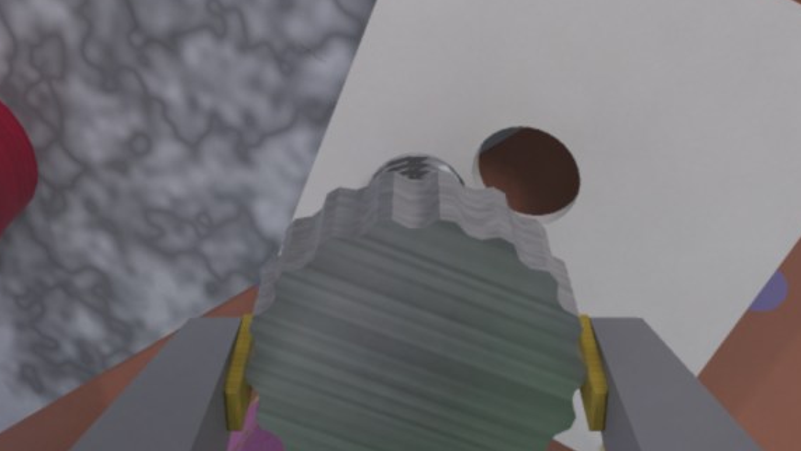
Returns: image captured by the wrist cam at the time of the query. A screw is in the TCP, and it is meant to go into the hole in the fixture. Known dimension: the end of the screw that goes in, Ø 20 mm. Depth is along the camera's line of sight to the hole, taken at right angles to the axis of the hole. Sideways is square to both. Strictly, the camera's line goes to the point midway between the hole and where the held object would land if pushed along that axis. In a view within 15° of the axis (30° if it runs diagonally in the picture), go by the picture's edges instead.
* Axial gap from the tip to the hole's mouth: 0.83 cm
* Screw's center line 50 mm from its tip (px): (415,336)
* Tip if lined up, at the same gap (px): (514,197)
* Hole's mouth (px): (525,177)
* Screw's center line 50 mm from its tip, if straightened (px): (313,349)
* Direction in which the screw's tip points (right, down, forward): [0.00, -0.44, 0.90]
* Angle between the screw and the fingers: 0 degrees

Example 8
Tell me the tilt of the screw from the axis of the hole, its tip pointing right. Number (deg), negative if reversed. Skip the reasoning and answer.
-14

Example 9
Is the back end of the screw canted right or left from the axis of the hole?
Right

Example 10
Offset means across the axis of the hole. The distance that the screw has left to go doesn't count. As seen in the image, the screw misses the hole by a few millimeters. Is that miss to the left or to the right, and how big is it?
To the left, 15.4 mm

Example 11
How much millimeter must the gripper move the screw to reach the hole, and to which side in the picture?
15.4 mm to the right
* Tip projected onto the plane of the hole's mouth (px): (429,180)

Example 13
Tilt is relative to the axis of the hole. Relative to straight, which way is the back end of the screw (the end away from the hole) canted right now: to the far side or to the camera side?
Camera side

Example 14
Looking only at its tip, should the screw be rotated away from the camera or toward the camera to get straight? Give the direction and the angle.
Toward the camera, 12°
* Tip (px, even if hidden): (415,199)
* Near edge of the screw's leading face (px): (436,159)

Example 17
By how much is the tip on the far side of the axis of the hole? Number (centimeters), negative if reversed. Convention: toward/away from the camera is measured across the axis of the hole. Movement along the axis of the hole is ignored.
+1.16

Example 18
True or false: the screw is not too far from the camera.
False
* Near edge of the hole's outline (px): (552,135)
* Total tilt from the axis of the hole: 19 degrees
